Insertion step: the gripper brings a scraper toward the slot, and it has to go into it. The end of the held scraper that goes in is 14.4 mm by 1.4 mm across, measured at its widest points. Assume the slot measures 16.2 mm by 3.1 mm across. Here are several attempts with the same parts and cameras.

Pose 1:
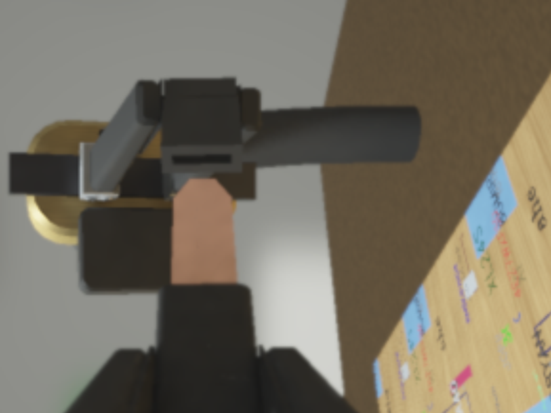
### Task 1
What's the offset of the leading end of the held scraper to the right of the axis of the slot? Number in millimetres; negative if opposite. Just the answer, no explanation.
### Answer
0.0

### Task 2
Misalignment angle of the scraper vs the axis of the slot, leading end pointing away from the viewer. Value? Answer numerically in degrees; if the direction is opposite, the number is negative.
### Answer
0.0

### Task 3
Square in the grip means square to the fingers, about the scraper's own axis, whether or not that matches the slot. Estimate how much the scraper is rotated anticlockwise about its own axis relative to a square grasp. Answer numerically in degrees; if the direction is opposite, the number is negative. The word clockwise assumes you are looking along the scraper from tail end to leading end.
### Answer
0.0

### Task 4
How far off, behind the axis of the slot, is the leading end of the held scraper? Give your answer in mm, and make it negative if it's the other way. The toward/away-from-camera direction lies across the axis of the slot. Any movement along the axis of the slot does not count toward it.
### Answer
0.0

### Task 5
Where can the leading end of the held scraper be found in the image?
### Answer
(202, 180)

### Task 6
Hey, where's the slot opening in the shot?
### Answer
(201, 159)

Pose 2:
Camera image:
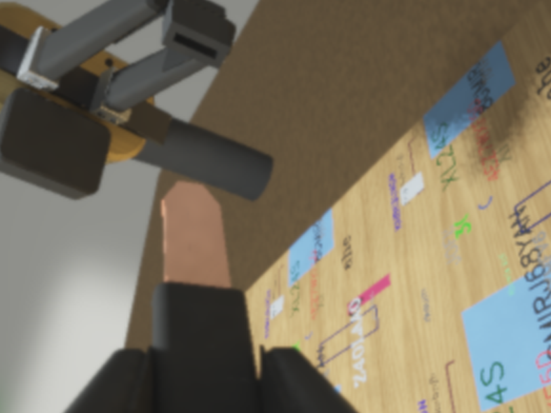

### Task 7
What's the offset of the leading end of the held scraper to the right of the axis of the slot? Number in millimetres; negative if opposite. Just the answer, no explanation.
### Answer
-2.8

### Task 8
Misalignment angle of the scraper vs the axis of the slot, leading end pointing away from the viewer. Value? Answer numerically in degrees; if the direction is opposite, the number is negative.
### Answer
-1.1

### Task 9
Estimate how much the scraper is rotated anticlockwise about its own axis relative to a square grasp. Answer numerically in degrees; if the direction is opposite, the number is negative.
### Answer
-13.9

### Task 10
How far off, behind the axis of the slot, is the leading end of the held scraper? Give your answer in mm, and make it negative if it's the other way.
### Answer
6.1

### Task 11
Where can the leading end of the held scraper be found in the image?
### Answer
(190, 184)

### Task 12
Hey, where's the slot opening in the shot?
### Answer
(196, 46)

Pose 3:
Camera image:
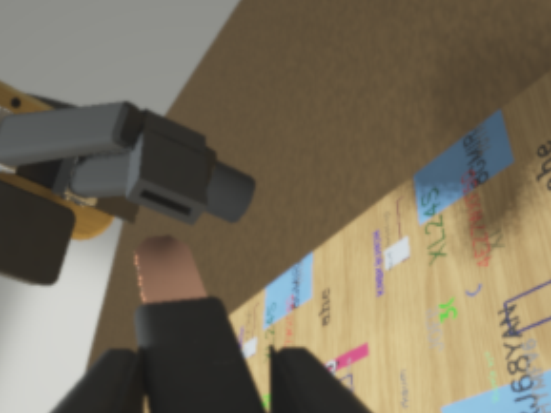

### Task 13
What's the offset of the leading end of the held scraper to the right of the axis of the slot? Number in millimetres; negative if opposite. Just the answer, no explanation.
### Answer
-1.9

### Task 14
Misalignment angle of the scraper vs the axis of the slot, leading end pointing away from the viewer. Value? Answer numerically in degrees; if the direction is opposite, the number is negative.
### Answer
18.4

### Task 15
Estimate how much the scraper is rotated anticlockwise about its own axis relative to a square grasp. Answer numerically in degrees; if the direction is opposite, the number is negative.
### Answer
-0.3

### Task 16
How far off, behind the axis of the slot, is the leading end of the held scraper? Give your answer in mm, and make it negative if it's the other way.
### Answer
3.5

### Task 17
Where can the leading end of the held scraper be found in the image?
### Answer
(158, 237)

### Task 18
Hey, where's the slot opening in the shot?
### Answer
(166, 202)

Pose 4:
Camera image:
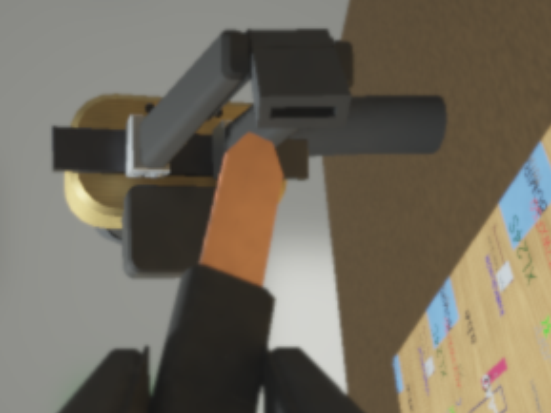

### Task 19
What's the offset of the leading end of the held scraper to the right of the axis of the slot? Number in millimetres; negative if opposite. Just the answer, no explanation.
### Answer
-11.2

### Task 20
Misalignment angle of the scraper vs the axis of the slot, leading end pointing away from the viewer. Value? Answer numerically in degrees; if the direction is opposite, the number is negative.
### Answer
-12.2

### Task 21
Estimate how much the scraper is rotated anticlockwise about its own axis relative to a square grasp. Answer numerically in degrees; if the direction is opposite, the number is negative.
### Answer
-23.4

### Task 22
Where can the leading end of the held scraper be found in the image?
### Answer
(259, 138)

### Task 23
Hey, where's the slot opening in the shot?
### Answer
(303, 112)

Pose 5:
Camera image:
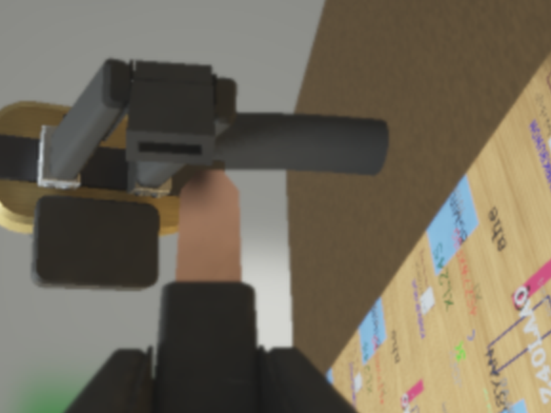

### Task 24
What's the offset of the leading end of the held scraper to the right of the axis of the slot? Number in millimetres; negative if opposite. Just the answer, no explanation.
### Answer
10.2

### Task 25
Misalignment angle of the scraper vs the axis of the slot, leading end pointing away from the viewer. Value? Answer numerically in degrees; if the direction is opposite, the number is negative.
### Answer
-2.9

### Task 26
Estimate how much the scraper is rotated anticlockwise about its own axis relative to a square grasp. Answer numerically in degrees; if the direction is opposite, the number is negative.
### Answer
0.0

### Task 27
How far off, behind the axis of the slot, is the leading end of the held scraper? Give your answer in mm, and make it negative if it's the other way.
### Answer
6.1

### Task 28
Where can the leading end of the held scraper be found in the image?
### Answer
(210, 171)

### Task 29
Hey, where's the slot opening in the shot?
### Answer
(170, 148)

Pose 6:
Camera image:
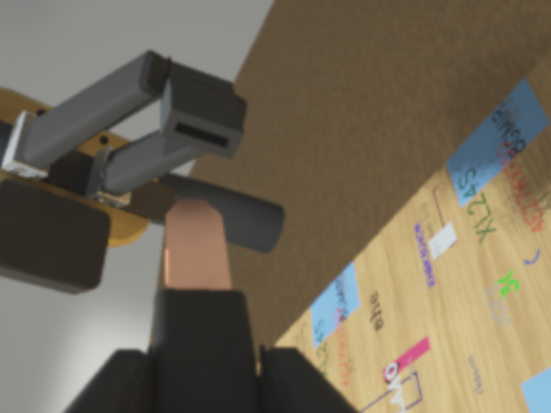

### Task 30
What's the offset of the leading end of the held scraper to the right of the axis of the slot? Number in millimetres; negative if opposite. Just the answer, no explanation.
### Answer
-4.5

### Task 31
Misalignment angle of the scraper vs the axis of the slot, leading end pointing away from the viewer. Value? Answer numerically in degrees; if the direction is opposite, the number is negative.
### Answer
0.1

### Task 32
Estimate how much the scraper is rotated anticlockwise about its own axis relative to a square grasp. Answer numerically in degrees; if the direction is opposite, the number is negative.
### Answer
-5.3

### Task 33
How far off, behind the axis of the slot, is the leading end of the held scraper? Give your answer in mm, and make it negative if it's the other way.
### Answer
10.0

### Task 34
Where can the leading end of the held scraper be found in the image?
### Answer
(192, 200)

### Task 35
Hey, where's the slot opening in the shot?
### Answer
(202, 135)

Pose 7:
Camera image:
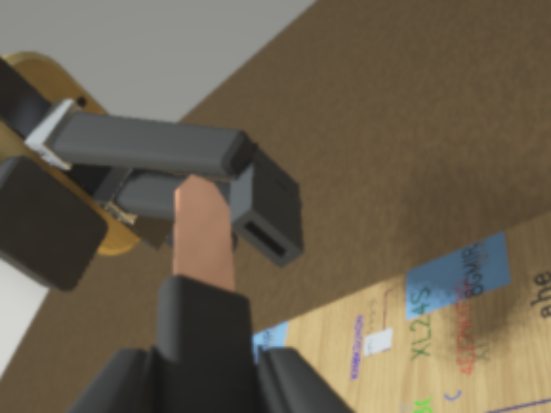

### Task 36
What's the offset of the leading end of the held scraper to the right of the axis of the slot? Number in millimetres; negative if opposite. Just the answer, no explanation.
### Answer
-18.4

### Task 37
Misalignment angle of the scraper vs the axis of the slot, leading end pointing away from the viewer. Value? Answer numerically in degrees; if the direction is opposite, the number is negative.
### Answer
-5.3

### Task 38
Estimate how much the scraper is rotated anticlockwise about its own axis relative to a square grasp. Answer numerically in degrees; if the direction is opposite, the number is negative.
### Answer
-28.2

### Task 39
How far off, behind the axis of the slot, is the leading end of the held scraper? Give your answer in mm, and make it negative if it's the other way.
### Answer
-19.3

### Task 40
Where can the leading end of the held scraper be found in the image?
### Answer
(202, 180)

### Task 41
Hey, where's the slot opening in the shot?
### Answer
(266, 239)

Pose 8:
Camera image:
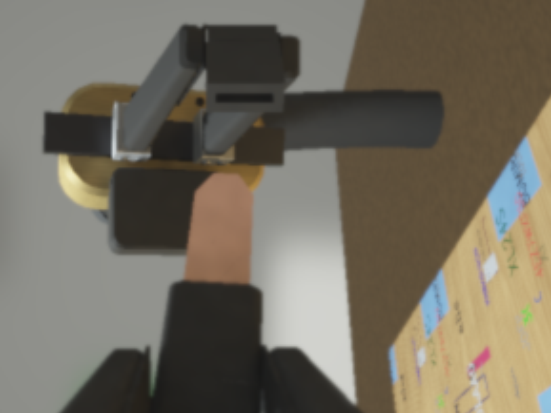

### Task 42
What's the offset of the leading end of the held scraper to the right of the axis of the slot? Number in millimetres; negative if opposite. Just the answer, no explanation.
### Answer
-5.8

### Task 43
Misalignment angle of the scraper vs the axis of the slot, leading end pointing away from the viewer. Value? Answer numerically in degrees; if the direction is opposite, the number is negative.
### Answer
-1.0

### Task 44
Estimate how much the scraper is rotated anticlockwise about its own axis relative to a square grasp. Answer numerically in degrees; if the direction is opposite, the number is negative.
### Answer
0.1

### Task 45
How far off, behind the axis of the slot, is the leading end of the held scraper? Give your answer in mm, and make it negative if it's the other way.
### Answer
6.0

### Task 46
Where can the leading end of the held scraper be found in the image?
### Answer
(226, 174)

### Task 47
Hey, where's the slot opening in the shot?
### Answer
(244, 97)
